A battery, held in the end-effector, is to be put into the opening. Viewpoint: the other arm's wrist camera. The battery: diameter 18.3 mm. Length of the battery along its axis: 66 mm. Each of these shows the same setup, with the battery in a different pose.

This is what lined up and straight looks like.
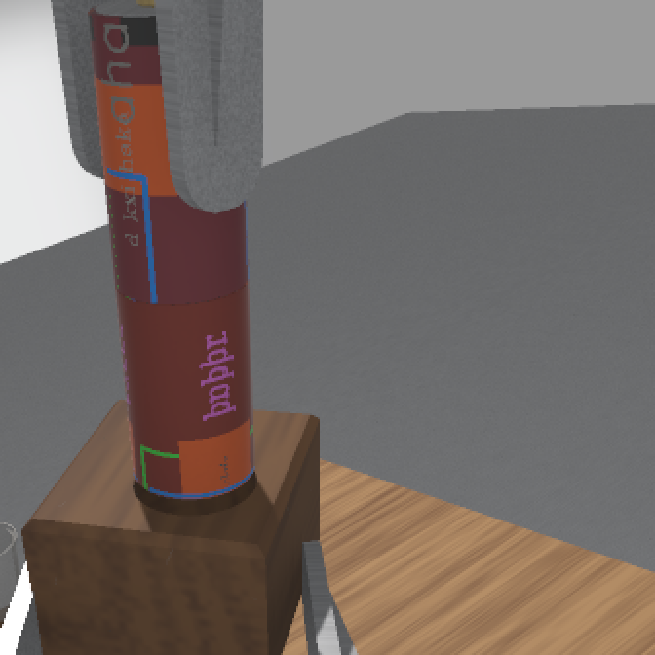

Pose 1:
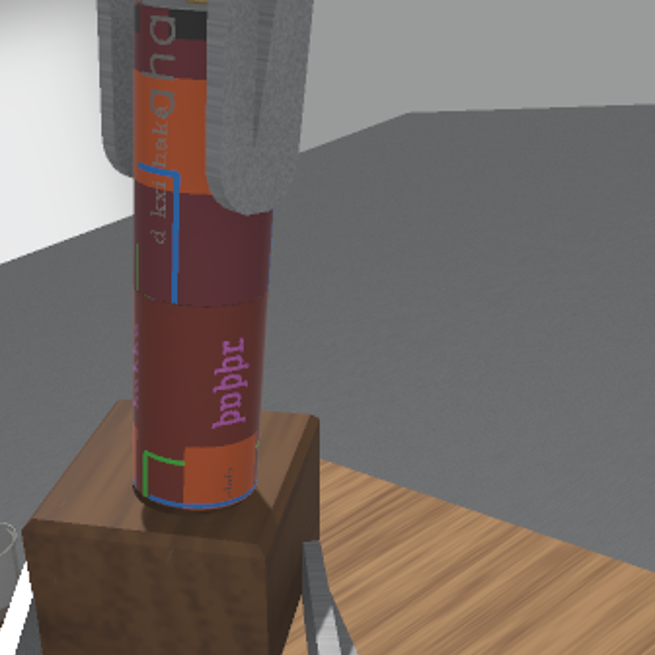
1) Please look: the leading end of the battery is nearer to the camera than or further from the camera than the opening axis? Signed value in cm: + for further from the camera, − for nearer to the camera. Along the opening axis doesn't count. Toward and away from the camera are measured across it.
-0.37
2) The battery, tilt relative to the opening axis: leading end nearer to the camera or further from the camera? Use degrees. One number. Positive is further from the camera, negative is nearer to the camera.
-3
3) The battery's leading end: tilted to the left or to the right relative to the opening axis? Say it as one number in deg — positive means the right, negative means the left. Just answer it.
-5
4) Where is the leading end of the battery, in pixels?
[194, 480]
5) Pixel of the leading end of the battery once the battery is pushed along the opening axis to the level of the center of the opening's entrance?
[195, 494]

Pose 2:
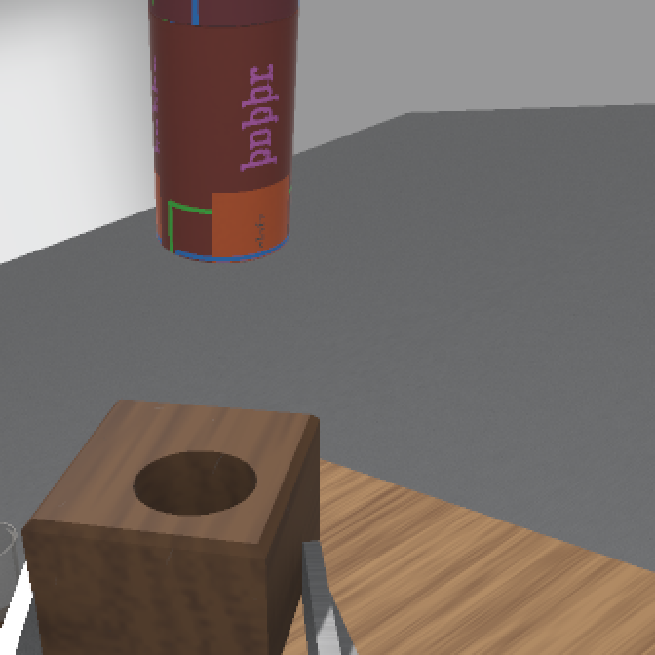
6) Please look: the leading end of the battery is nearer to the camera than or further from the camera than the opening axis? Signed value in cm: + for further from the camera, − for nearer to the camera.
0.48
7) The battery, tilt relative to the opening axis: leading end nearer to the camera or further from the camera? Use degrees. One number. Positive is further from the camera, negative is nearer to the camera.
7
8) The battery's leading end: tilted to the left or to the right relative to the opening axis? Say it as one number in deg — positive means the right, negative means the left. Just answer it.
-2
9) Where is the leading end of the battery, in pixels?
[223, 235]
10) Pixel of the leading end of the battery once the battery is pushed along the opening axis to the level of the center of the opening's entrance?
[233, 463]

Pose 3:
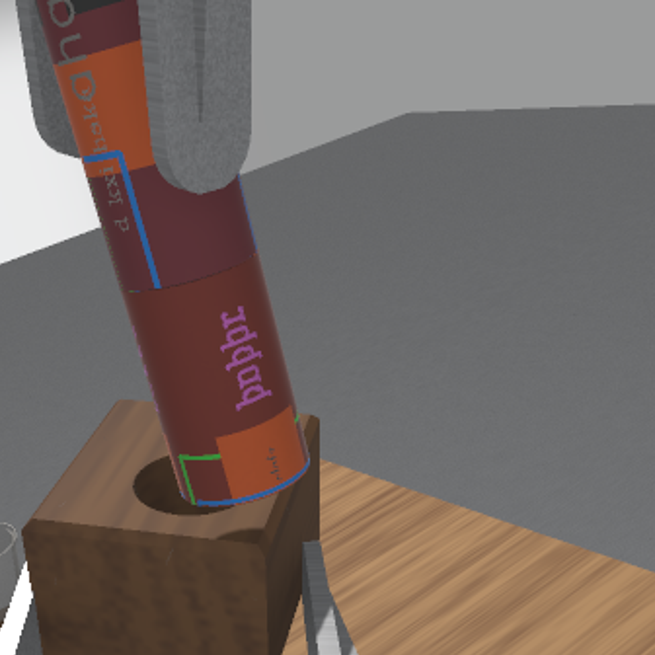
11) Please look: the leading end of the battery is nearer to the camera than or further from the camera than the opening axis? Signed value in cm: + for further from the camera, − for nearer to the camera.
-1.29
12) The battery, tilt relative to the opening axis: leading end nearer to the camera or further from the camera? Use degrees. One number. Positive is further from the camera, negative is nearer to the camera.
-8
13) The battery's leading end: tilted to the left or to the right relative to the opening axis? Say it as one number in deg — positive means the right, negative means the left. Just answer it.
12
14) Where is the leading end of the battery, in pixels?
[245, 477]
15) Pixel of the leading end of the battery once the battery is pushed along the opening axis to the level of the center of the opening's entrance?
[247, 526]

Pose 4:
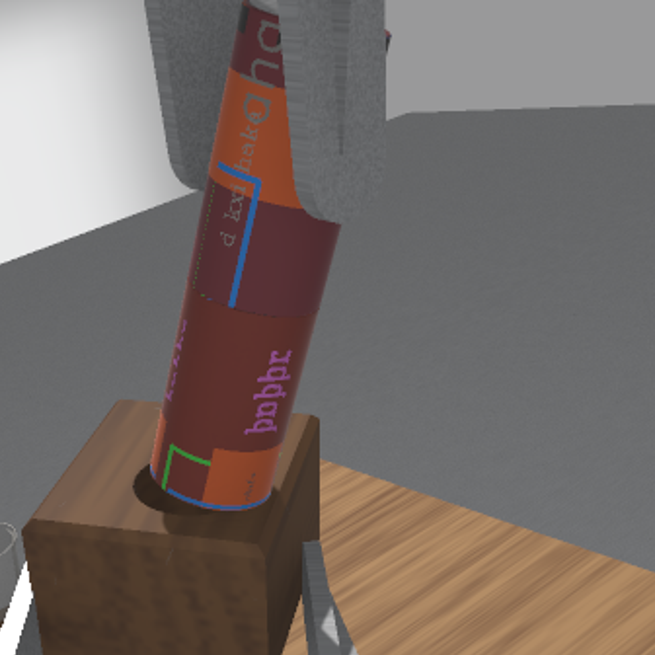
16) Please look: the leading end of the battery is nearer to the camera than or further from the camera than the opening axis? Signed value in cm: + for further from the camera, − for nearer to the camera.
-0.30
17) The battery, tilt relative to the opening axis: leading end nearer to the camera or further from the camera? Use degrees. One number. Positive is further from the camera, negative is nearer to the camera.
0
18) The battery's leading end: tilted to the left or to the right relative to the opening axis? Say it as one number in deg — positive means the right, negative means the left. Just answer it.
-14
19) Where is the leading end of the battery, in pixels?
[210, 478]
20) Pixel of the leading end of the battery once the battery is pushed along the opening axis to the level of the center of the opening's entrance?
[211, 491]

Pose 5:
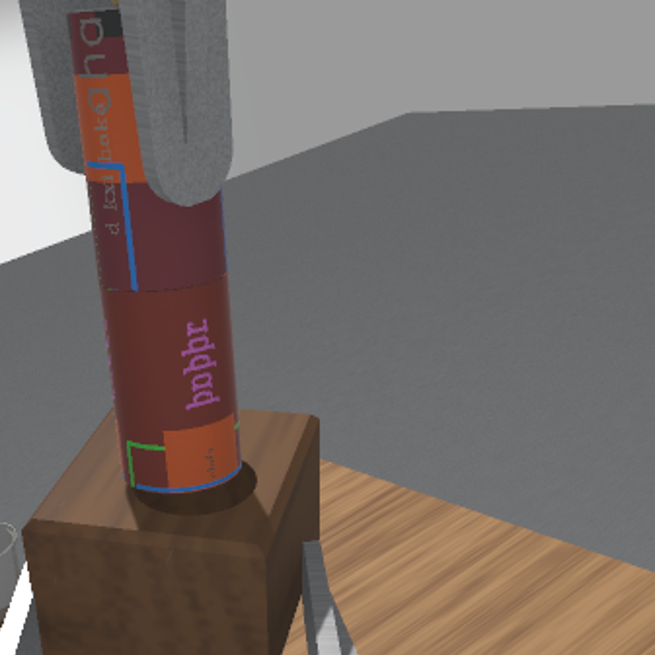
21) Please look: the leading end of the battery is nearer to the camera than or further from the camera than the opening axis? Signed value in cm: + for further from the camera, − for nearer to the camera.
0.11
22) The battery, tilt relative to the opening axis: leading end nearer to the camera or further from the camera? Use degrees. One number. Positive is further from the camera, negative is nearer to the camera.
-7
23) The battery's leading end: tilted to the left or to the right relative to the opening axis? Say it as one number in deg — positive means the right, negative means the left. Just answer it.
1
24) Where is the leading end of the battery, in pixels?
[182, 469]
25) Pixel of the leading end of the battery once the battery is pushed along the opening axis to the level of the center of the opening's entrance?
[182, 478]

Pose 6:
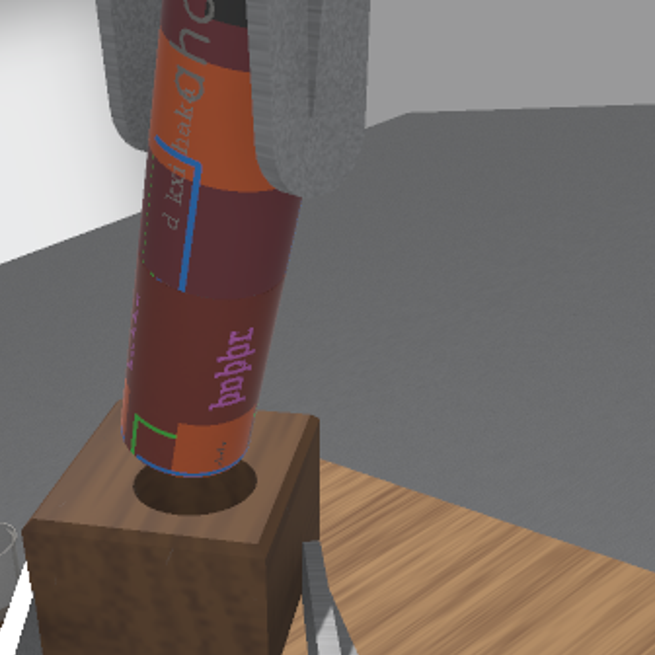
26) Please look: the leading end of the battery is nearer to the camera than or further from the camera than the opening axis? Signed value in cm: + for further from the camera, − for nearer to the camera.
-0.63
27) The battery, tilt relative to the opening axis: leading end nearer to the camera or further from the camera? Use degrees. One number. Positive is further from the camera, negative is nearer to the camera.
15
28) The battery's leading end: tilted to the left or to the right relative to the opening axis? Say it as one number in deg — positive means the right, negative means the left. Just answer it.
-9
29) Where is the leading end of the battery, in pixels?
[185, 432]
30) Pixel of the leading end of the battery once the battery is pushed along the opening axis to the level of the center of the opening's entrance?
[190, 504]

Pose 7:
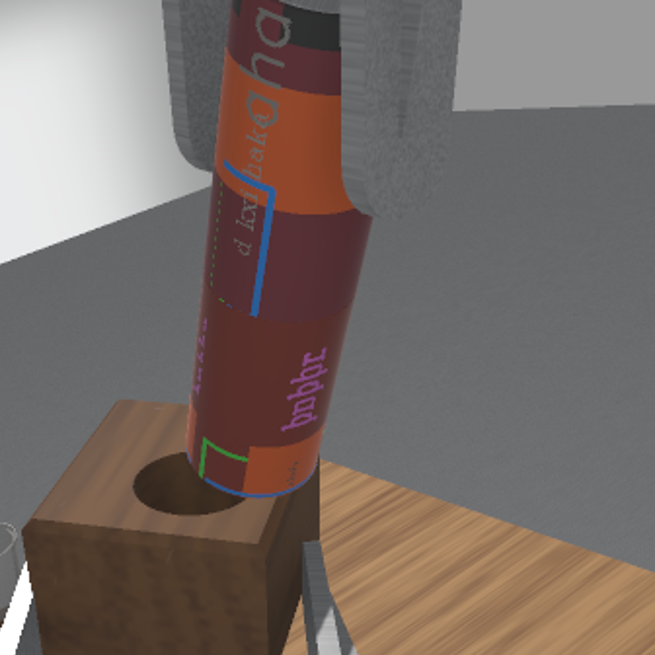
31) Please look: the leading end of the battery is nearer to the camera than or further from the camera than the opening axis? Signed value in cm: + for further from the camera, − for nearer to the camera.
-1.02
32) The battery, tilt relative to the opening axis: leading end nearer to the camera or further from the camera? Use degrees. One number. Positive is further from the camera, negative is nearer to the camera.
16
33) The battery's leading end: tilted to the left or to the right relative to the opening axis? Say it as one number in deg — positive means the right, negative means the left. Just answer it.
-7
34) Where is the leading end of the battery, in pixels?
[251, 451]
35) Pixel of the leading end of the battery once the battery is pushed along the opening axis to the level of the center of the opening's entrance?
[253, 515]
